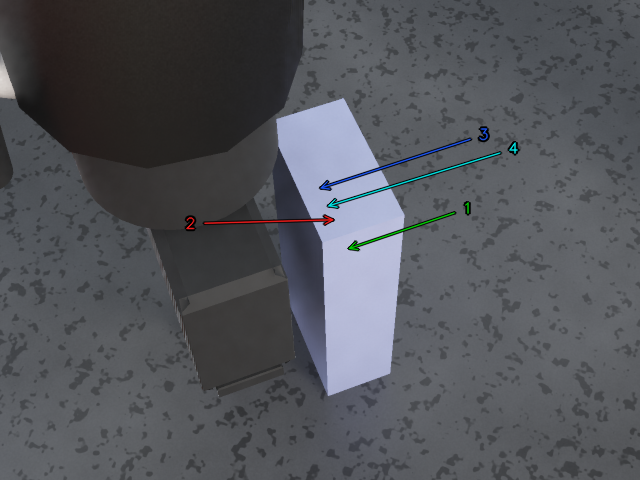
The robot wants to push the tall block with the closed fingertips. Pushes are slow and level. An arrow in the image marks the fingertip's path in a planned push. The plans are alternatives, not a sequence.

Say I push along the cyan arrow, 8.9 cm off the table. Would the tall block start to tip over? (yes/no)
yes

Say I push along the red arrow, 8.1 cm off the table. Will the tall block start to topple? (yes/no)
yes
